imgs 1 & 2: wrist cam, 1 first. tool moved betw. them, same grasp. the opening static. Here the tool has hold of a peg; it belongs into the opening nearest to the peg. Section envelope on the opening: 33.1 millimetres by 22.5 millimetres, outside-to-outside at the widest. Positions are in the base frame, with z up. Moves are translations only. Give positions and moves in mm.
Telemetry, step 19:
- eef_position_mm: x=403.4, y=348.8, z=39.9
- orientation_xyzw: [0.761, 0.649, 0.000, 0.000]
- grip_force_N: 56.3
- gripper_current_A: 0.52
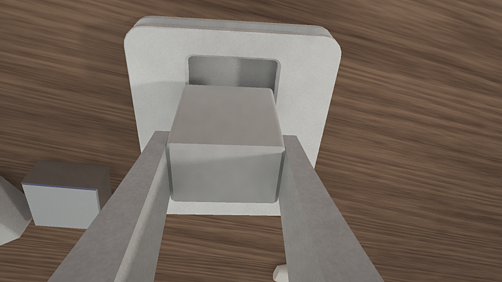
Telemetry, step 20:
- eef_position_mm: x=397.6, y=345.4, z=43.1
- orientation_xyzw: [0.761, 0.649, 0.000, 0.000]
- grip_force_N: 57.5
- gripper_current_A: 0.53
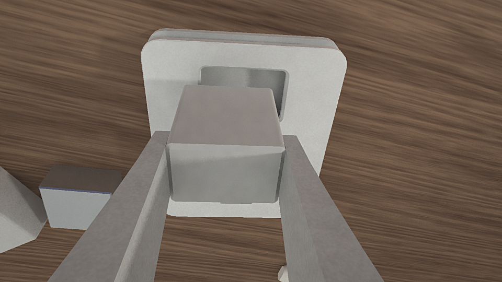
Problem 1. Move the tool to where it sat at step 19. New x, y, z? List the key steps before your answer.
Now at x=397.6, y=345.4, z=43.1
Move by x=5.8, y=3.4, z=-3.2
x: 397.6 + 5.8 = 403.4
y: 345.4 + 3.4 = 348.8
z: 43.1 - 3.2 = 39.9
So: x=403.4, y=348.8, z=39.9
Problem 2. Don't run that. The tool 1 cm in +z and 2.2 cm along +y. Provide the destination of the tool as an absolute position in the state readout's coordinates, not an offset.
x=397.6, y=367.4, z=53.1
